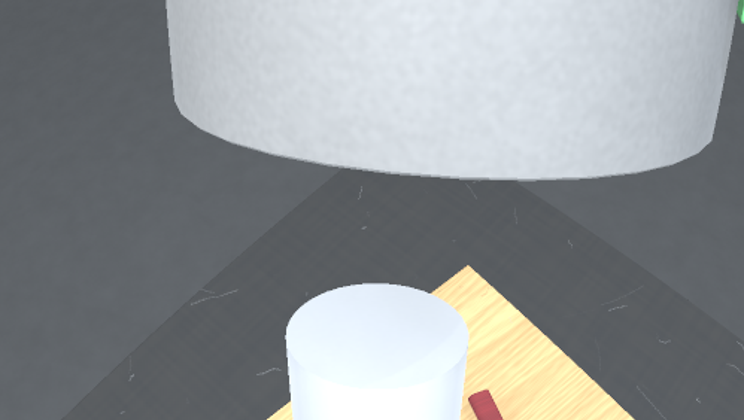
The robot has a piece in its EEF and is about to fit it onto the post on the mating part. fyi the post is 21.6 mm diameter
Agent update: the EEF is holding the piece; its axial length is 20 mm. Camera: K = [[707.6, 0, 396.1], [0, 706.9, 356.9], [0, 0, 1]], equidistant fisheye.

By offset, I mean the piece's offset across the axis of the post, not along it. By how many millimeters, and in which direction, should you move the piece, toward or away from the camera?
7.3 mm toward the camera

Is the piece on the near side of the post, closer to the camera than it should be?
No

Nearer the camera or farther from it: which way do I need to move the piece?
Nearer the camera.

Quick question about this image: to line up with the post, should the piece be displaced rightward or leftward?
It should be displaced leftward.
